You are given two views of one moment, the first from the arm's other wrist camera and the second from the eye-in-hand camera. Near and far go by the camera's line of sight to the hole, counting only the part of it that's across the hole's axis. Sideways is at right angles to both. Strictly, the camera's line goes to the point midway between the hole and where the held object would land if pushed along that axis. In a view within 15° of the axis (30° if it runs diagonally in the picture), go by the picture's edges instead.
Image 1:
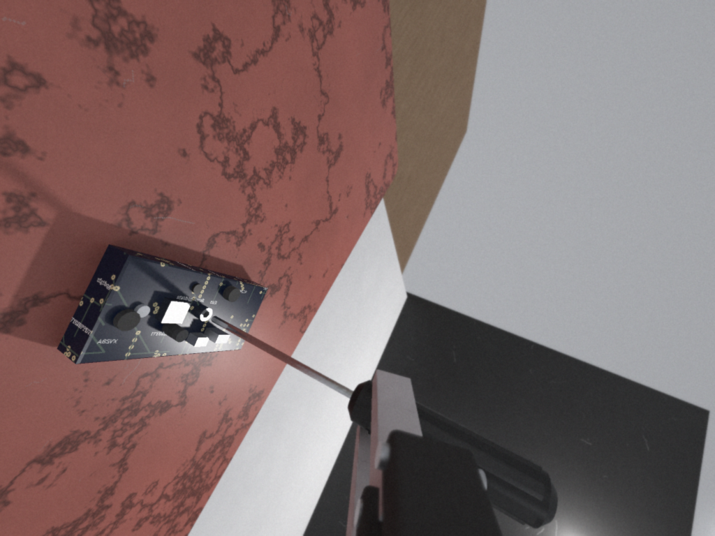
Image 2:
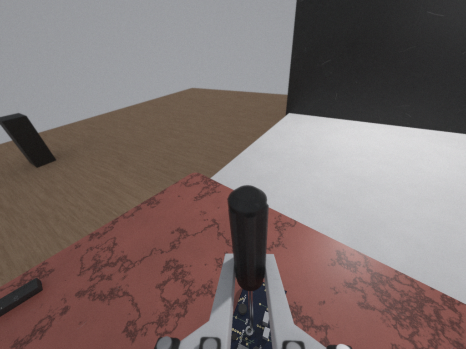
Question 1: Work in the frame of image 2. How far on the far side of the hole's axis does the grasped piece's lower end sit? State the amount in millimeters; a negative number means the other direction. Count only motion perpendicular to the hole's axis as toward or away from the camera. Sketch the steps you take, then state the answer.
Image 2: tip at [251, 326], hole at [249, 330]
Image 1: tip at [213, 318], hole at [206, 314]
Let g be the gap along the axis, d the offset away from image 2's camera, and s the offset to the right in image 2
s ≈ 1.8 mm
In image 2 it looks 2.7 mm out along the axis: 0.28 g + 0.96 d - 0.02 s = 2.7
In image 1 it looks 3.5 mm out along the axis: 0.76 g + 0.51 d + 0.41 s = 3.5
Solving: g = 2.1 mm, d = 2.2 mm
Answer: 2.2
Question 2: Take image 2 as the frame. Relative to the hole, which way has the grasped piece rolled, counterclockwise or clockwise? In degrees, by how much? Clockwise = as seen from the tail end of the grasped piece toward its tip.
Hard to tell from this view: probably between 5° counterclockwise and 44° counterclockwise. A closer look or another angle would help.
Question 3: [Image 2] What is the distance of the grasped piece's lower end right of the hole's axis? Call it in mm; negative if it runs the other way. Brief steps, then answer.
Tip at [251, 326], hole at [249, 330]
Gap along the axis ≈ 2.2 mm
Pushed straight in, it lands at [251, 327]
Its miss has a component of 2.2 px right
Scale that way ≈ 1.23 px/mm
Offset = 2.2 / 1.23 = 1.8 mm
Answer: 1.8
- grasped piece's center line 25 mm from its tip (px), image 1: [254, 341]
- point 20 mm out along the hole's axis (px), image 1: [238, 332]
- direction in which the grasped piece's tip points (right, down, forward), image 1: [-0.88, -0.33, 0.34]
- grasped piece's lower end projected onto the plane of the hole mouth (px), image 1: [210, 316]
